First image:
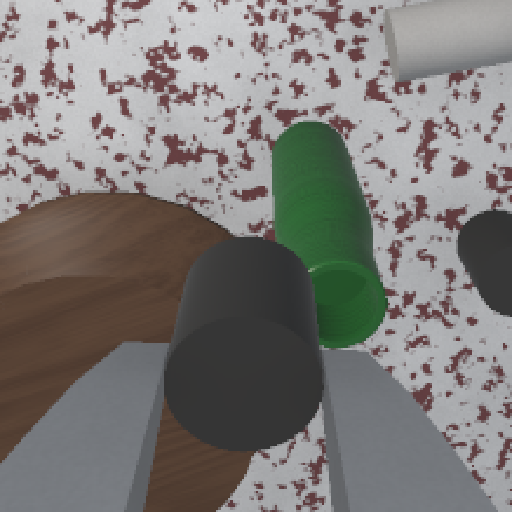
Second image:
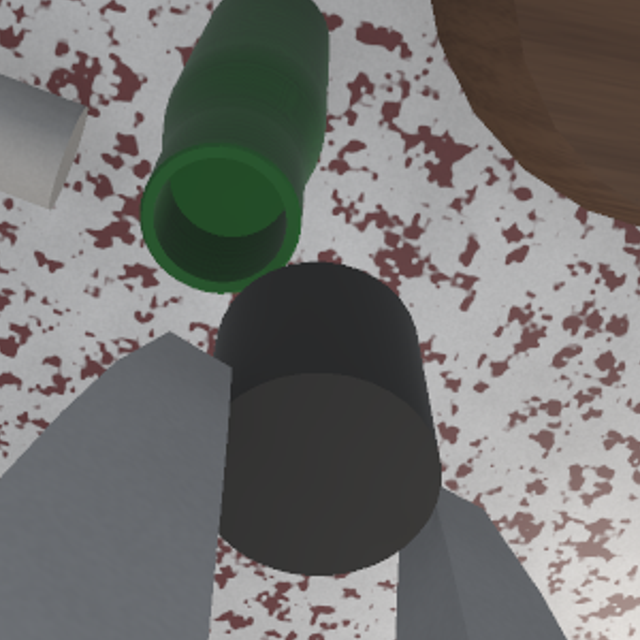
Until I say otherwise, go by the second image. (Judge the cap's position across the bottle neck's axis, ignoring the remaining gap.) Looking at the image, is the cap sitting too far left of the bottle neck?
No
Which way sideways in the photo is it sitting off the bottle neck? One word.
right
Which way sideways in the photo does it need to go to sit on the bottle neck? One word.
left
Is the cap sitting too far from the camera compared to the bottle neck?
Yes
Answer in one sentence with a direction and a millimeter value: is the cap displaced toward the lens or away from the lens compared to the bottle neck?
It is displaced 11.8 mm away from the lens.
